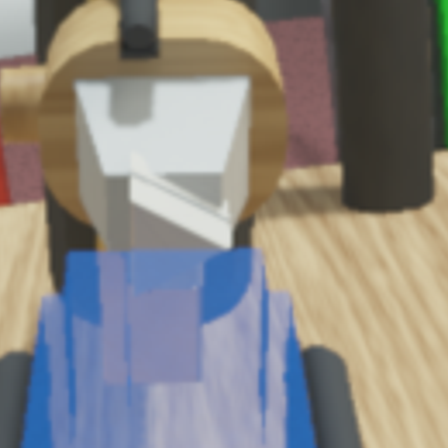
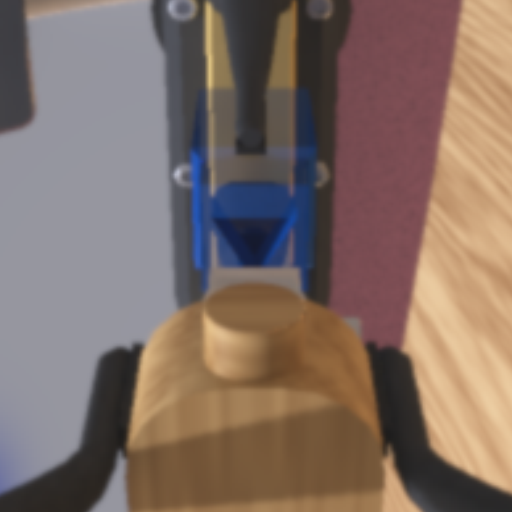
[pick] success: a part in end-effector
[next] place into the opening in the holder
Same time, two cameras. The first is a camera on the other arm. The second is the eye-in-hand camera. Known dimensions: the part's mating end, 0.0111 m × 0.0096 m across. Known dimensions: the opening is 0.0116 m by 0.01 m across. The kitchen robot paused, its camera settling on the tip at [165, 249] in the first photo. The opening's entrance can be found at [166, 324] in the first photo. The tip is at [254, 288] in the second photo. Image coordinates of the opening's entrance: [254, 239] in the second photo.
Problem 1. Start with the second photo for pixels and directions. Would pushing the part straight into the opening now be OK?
Yes. It's lined up and straight, so push it straight in.
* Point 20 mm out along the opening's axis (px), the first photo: [164, 220]
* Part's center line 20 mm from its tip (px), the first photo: [163, 162]
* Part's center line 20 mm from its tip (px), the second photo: [254, 376]
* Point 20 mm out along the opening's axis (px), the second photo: [254, 313]
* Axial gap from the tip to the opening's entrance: 13.8 mm
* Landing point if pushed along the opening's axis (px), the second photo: [254, 239]
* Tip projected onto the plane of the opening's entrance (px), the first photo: [166, 324]
